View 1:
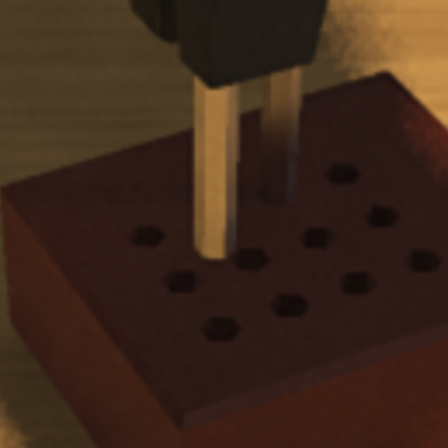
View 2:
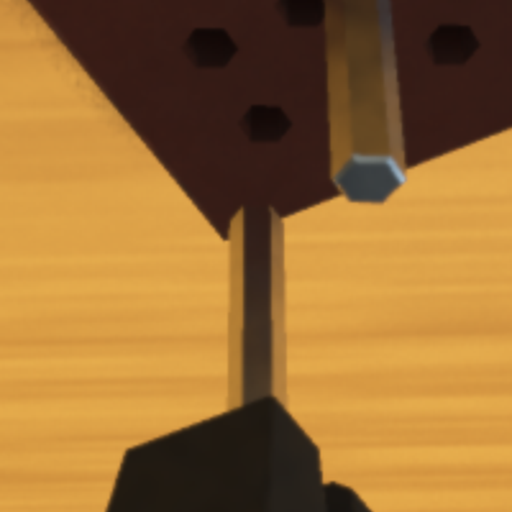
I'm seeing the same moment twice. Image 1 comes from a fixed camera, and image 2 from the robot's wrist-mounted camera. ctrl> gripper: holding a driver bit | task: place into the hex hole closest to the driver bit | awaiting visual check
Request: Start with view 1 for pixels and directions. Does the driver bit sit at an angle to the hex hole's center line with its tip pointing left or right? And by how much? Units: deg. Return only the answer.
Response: 0 deg
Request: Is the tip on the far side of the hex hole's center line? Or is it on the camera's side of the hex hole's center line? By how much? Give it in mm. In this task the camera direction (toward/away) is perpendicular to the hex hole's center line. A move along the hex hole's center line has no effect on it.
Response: 0 mm
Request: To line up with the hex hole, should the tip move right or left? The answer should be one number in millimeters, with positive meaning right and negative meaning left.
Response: 1
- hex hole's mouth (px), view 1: [220, 328]
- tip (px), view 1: [214, 248]
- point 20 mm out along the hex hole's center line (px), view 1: [221, 168]
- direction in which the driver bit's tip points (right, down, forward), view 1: [0.00, 0.71, 0.71]
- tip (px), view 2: [256, 220]
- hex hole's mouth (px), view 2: [265, 124]
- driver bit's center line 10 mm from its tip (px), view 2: [257, 321]
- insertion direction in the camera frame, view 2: [0.01, -0.72, 0.70]
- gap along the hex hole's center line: 10 mm
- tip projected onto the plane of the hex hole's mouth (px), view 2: [257, 126]
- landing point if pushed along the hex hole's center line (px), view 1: [214, 330]
